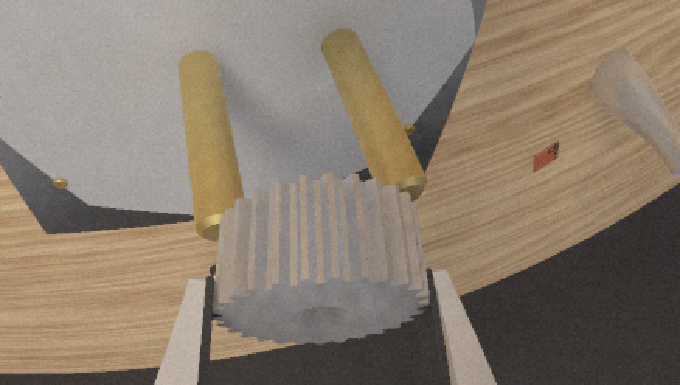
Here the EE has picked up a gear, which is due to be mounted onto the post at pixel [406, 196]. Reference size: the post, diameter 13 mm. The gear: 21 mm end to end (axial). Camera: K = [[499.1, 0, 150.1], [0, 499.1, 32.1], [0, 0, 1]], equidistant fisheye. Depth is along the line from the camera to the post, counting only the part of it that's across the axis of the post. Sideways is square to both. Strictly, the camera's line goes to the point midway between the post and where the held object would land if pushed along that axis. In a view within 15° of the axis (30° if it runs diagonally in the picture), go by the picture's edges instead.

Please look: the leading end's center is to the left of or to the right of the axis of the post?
Left
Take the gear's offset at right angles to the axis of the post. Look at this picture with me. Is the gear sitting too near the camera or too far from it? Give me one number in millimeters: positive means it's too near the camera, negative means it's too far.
+15.9 mm
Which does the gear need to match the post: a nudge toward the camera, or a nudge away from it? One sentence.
It needs a nudge away from the camera.
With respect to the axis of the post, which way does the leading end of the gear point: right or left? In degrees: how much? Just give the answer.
Right, 10°
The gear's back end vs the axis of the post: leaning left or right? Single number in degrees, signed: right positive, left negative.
-10
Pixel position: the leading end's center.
[318, 228]
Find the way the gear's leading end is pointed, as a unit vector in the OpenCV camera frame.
[0.15, -0.64, 0.75]
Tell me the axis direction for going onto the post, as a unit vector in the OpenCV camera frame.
[-0.04, -0.63, 0.78]
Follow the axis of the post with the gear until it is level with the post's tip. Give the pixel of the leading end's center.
[311, 201]
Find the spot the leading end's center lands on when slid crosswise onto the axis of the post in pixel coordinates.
[415, 220]
